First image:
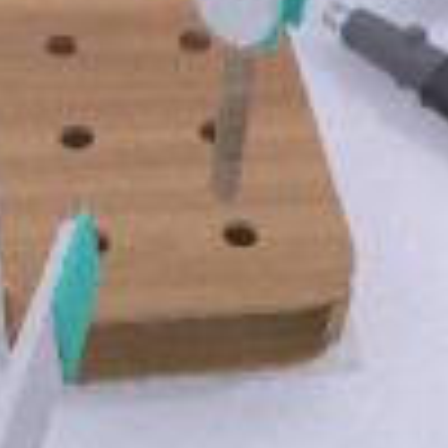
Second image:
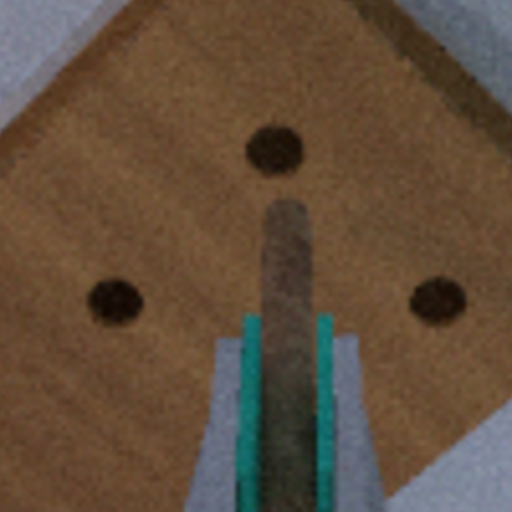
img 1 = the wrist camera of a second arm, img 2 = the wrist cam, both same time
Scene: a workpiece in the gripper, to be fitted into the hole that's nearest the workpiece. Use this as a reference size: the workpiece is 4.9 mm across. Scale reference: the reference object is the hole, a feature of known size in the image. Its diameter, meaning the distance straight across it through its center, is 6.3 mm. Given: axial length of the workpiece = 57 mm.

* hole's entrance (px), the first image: (240, 233)
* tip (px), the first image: (223, 191)
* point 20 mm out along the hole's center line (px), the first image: (253, 145)
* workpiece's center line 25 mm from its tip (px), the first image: (238, 73)
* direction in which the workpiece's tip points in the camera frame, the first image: [-0.10, 0.61, 0.79]
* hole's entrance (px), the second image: (275, 152)
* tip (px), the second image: (286, 217)
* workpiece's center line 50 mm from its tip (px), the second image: (288, 471)
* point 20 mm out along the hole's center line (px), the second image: (272, 235)
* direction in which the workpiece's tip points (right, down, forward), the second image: [0.05, -0.56, 0.83]
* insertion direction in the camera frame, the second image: [0.06, -0.56, 0.82]
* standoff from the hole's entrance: 8 mm
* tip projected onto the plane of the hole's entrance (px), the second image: (287, 183)
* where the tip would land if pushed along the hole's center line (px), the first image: (218, 227)
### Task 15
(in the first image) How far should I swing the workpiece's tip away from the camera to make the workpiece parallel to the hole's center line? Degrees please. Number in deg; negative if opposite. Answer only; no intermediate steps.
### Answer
-1
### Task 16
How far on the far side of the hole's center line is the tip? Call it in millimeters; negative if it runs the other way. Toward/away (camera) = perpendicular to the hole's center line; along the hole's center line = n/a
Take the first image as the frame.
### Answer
1
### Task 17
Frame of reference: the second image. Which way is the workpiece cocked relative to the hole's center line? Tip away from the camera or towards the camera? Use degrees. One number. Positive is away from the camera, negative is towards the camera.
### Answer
0
